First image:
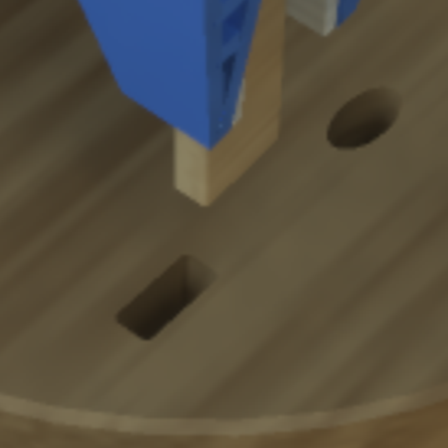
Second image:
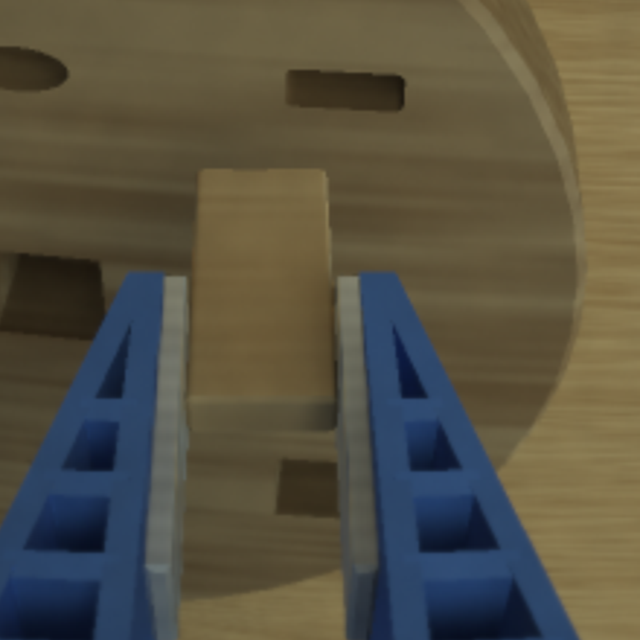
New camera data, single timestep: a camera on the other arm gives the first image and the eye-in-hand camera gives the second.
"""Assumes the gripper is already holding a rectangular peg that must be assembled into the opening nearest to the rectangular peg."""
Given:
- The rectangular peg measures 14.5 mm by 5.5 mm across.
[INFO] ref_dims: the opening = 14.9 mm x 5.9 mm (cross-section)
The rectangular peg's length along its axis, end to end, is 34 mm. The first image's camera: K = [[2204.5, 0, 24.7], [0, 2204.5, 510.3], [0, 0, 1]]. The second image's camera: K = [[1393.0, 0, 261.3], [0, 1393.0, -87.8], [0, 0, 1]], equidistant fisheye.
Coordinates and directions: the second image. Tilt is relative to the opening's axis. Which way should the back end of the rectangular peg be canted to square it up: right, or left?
It should be canted left.
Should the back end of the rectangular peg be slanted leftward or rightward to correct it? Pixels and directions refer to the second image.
It should be slanted leftward.
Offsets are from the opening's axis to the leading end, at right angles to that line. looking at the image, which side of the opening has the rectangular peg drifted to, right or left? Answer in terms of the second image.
left
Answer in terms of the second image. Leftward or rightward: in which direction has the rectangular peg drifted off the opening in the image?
Leftward
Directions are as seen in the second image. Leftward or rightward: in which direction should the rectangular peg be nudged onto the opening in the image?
Rightward
